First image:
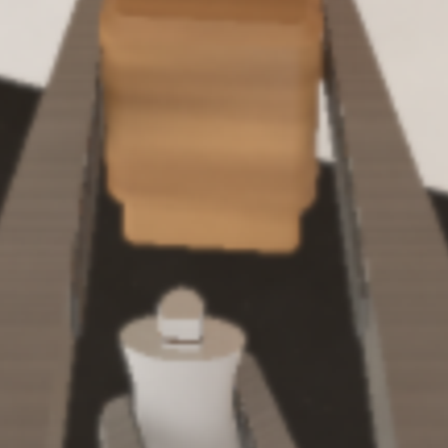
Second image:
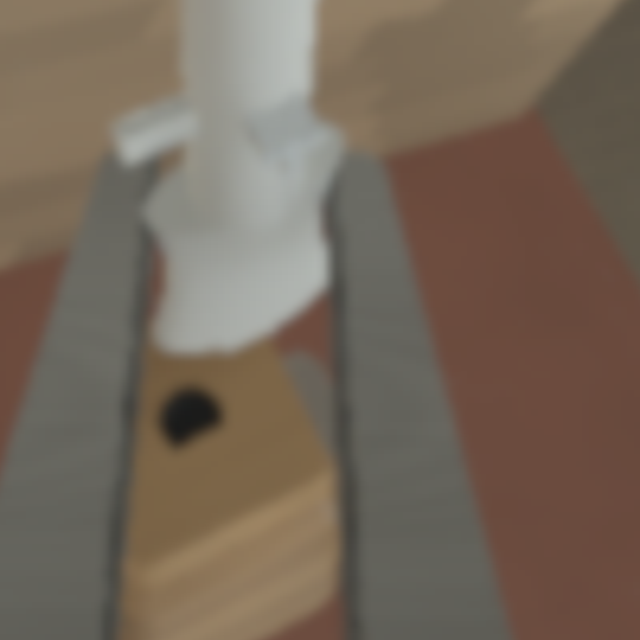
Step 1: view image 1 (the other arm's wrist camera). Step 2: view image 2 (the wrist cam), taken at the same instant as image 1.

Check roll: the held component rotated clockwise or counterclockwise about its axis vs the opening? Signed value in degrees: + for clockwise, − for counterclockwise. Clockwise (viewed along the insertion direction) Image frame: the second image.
1
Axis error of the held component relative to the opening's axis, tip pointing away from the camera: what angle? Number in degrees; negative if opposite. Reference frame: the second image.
2
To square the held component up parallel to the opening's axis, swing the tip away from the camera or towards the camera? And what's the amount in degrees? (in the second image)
towards, 2°
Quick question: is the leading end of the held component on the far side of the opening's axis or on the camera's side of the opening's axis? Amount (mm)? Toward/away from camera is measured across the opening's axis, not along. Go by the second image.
camera's side, 0.5 mm
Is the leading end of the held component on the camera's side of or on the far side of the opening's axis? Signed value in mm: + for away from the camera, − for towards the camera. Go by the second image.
-0.5
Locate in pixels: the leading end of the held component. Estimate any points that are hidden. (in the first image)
(181, 307)
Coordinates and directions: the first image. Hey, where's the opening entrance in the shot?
(216, 173)
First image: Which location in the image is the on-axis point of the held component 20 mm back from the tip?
(184, 426)
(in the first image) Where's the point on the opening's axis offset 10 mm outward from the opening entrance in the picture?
(216, 237)
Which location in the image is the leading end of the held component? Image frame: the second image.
(242, 324)
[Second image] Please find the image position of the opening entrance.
(191, 419)
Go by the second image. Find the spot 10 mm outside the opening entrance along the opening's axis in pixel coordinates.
(188, 369)
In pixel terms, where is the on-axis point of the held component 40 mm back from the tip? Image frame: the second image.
(247, 59)
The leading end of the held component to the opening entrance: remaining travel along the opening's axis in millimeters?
19.0 mm
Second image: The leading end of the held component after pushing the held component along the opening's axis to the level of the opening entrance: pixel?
(242, 422)
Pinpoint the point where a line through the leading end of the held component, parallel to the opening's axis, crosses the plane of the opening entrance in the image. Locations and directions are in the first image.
(179, 188)
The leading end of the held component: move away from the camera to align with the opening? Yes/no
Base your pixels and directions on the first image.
yes
